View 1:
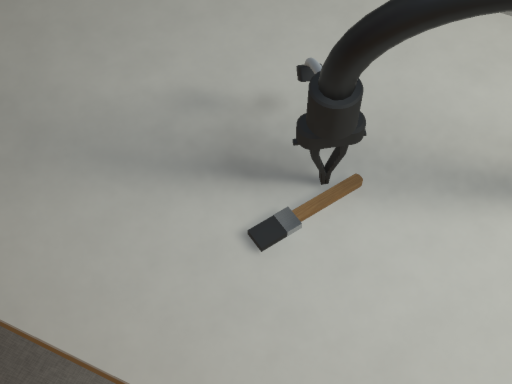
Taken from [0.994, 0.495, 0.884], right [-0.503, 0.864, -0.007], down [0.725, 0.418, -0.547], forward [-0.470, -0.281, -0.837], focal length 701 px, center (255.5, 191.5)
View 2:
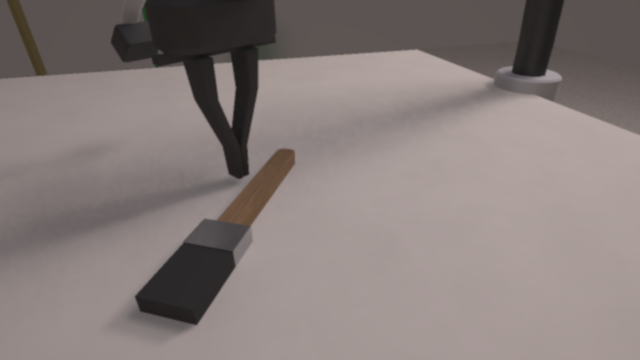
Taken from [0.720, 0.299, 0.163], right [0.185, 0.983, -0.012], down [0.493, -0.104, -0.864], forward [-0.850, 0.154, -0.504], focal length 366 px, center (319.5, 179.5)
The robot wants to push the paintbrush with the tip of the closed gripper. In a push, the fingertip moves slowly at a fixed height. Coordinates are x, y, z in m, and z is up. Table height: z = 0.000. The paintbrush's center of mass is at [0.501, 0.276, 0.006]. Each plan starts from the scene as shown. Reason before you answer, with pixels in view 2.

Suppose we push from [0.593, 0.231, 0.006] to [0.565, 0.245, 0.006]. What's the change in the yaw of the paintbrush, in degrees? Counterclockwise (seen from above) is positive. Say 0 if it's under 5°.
Center of mass: [235, 221]
Path: [137, 345] to [176, 296]
The line of the push goes through the center of mass.
That leaves almost no lever to turn it.
Answer: 0

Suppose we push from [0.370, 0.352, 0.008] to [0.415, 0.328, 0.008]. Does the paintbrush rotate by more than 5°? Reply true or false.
Center of mass: [235, 221]
Path: [310, 137] to [292, 158]
Looking along the push, its line passes 0.005 m left of the center of mass.
The fingertip meets that side 38° from head-on, so it slides along it, and the force ends up near the center of mass.
Answer: false
